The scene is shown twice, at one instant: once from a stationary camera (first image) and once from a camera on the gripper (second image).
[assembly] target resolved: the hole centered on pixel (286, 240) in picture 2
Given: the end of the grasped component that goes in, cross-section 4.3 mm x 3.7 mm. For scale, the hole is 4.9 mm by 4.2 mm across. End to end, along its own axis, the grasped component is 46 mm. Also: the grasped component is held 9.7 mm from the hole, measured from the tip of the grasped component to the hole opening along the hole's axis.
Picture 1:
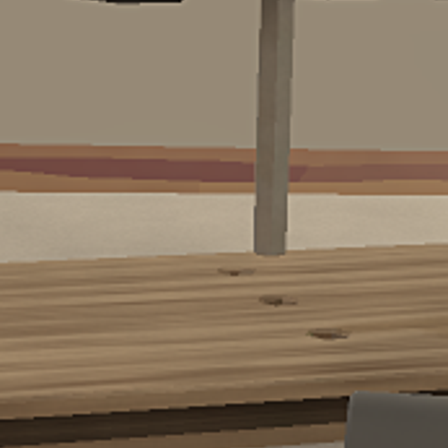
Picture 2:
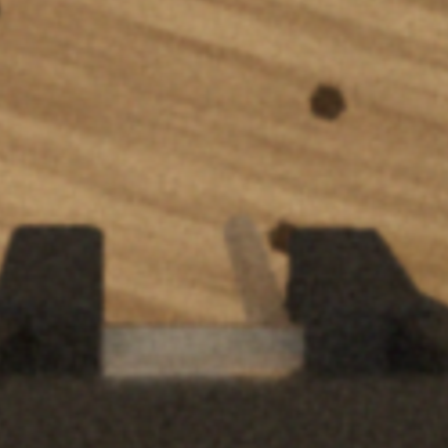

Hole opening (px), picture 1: (328, 333)
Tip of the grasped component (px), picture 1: (269, 253)
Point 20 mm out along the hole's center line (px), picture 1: (335, 168)
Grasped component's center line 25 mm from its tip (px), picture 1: (276, 40)
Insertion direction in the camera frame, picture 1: [-0.02, 0.97, 0.24]
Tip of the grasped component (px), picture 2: (240, 230)
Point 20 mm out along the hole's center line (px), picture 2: (304, 284)
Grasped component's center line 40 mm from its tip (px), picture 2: (272, 332)
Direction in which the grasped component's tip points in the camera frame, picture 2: [-0.03, -0.27, 0.96]
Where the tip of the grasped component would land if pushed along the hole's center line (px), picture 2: (234, 211)
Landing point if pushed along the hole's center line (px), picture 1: (266, 333)

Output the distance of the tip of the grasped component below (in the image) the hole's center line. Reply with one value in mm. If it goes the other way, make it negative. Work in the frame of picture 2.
-3.7

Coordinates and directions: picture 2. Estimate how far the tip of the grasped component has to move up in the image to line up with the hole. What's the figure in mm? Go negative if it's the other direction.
-3.7

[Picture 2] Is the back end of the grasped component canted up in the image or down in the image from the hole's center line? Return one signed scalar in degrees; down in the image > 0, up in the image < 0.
0

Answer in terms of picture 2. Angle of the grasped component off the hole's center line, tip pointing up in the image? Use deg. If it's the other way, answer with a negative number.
0

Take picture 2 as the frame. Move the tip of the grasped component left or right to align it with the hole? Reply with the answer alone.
Right

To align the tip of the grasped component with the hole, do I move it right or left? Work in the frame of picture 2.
Right

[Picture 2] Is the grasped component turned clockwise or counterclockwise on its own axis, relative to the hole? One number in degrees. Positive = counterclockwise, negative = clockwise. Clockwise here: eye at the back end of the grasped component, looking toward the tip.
15
